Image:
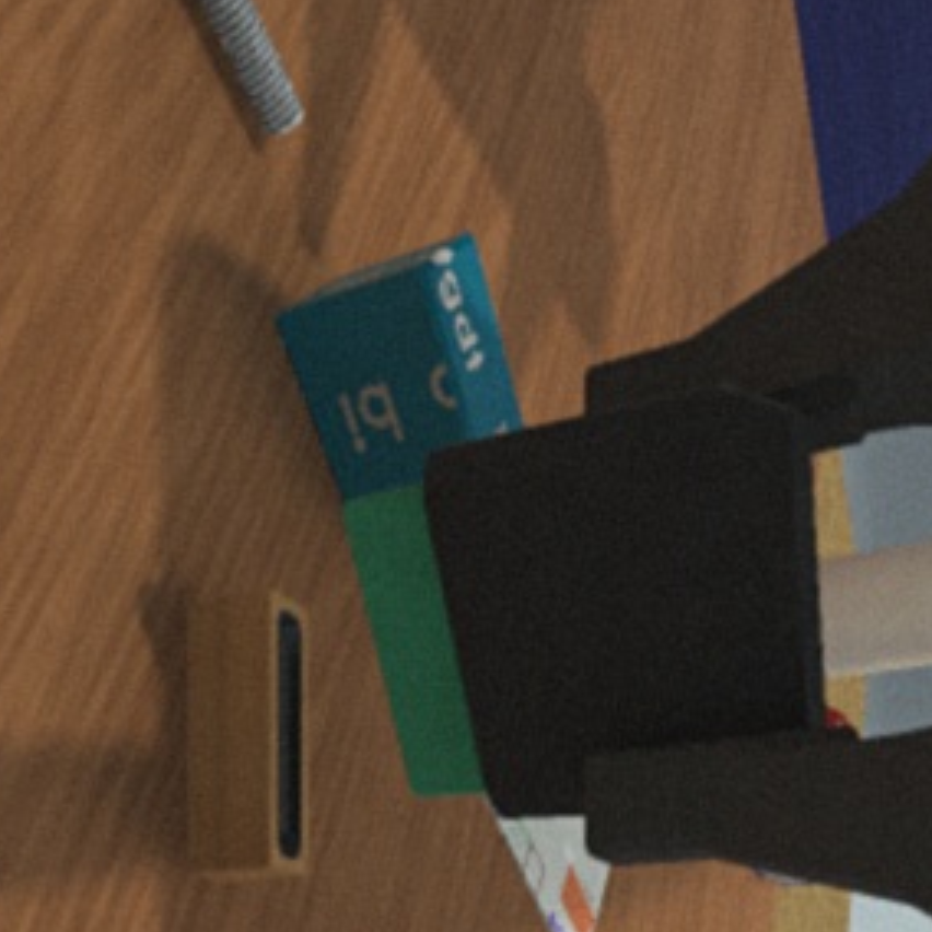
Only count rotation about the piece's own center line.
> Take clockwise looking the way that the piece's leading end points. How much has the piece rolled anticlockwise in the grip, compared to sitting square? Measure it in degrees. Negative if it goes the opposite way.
+31
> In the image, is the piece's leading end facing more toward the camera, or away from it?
Away
